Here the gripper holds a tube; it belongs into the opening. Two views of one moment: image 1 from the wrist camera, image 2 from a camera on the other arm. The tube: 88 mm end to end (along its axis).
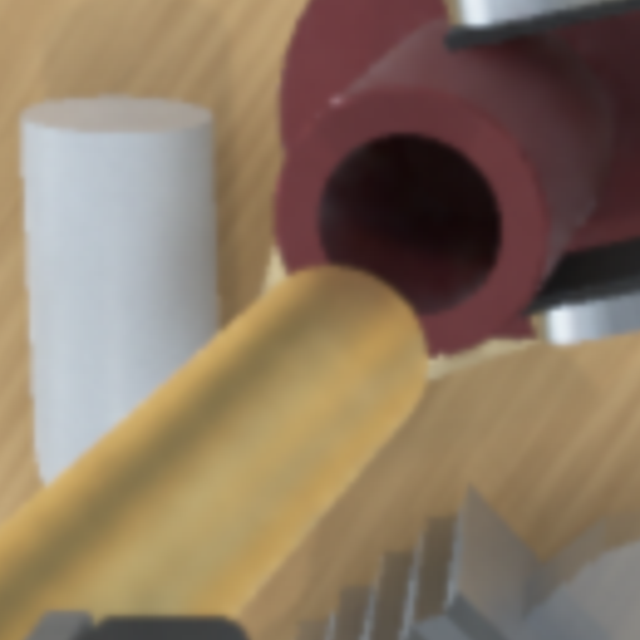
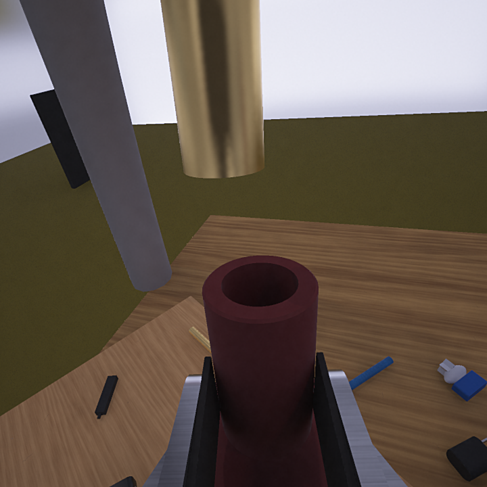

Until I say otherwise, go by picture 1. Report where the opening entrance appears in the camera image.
(410, 225)

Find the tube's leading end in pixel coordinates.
(336, 356)

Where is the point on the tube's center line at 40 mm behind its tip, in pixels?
(148, 546)

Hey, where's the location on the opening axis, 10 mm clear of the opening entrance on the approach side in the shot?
(380, 259)

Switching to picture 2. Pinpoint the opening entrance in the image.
(259, 282)

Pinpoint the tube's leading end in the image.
(224, 168)

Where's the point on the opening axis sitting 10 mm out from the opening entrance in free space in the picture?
(256, 222)

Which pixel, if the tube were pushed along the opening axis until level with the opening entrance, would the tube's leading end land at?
(234, 274)

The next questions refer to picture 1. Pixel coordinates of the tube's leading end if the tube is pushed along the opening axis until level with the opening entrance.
(390, 292)

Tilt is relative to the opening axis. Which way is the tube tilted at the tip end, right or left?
Right

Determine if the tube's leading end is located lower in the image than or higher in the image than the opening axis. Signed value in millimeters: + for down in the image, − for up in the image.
4.4

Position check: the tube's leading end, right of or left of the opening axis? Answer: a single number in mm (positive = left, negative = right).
1.5

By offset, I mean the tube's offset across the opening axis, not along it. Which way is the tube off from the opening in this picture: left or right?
left

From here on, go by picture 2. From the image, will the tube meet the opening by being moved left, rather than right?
No

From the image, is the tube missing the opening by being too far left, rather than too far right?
Yes
